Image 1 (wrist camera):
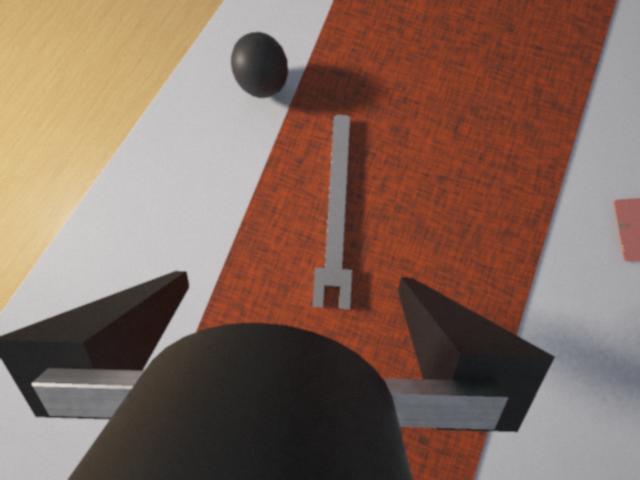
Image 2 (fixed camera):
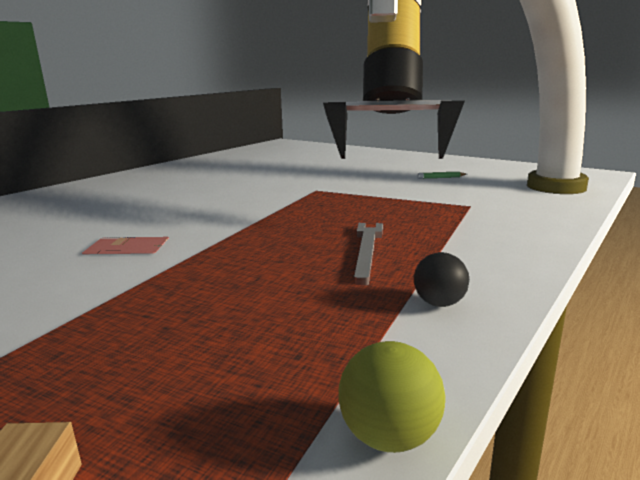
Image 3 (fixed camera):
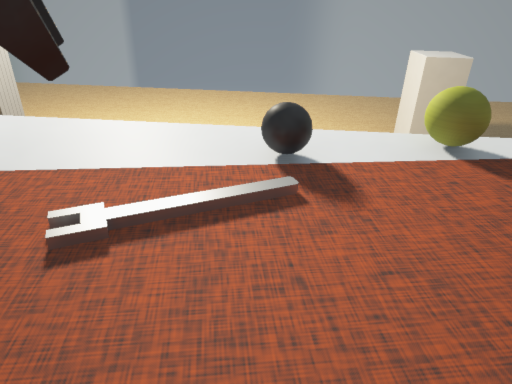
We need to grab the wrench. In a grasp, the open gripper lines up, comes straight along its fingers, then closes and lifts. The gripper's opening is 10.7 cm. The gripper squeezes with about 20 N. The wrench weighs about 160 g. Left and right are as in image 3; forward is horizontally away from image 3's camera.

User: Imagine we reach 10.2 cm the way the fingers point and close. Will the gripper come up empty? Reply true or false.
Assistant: false
